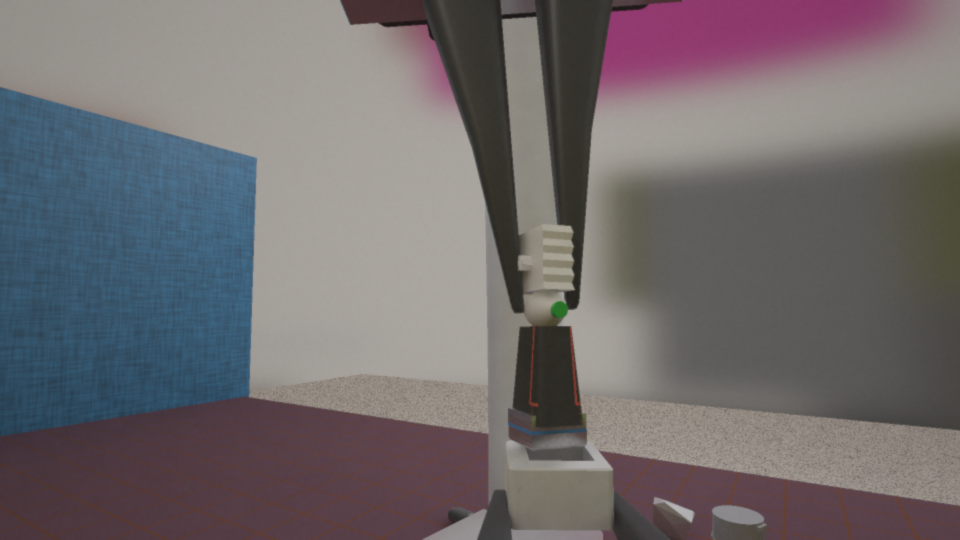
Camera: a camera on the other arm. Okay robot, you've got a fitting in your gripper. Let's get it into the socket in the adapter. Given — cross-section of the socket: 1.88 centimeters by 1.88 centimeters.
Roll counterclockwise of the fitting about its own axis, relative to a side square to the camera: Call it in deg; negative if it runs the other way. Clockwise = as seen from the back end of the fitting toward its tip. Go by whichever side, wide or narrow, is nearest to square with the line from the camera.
26
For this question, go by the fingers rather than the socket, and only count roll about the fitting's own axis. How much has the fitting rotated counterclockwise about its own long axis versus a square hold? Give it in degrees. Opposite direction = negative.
20
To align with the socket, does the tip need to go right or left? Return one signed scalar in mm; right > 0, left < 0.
3.4
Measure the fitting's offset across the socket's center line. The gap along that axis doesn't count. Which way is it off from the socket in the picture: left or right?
Left
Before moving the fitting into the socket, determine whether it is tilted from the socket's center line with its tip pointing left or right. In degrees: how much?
0 degrees
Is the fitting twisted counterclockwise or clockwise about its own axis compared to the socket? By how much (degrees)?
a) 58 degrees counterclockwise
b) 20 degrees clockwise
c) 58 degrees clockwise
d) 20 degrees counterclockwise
d
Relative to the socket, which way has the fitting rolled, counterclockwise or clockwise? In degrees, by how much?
Counterclockwise, 20 degrees
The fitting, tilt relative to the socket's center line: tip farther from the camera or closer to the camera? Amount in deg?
Closer, 3 degrees
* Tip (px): (546, 442)
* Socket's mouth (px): (557, 451)
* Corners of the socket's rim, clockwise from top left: (524, 443), (583, 444), (595, 460), (529, 460)
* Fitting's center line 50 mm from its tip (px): (544, 279)
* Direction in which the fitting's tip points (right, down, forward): [0.00, 0.99, -0.13]
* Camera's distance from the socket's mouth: 16.6 cm
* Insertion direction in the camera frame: [0.00, 1.00, -0.09]
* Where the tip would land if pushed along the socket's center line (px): (546, 451)
